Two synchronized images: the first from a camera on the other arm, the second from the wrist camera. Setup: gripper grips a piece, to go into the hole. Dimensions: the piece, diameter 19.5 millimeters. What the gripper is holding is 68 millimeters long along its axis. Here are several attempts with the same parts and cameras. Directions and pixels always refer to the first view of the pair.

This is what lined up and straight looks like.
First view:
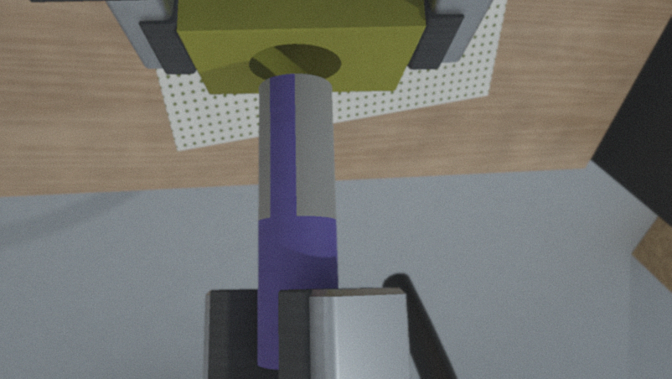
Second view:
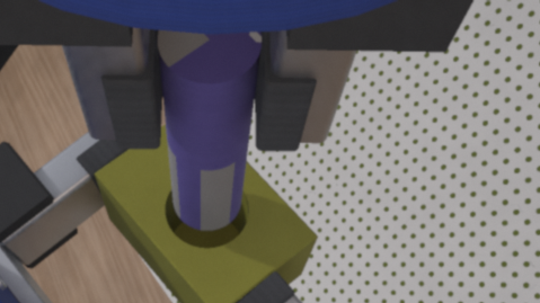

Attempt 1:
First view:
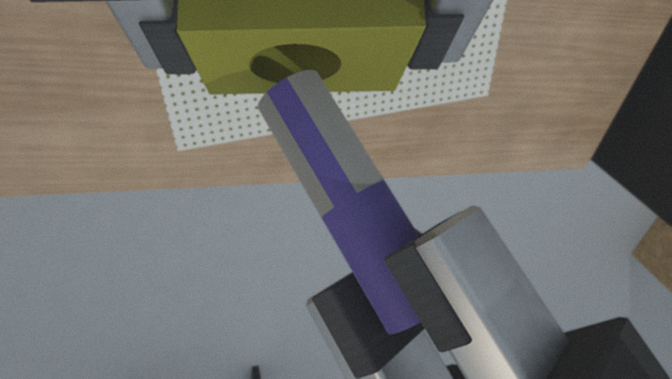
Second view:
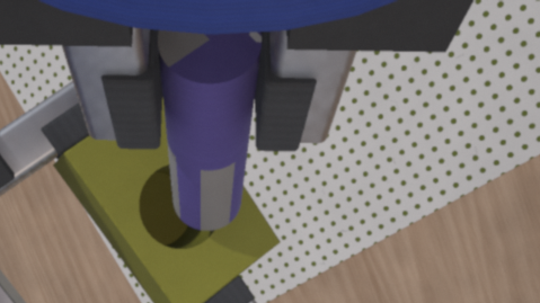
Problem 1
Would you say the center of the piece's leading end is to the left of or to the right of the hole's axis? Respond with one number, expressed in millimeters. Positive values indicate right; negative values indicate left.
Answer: -2
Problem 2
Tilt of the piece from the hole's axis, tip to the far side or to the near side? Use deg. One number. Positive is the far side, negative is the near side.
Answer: 1
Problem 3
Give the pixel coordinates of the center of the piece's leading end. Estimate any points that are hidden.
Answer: [288, 91]
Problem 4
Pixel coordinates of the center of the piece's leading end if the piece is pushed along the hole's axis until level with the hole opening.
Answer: [287, 75]
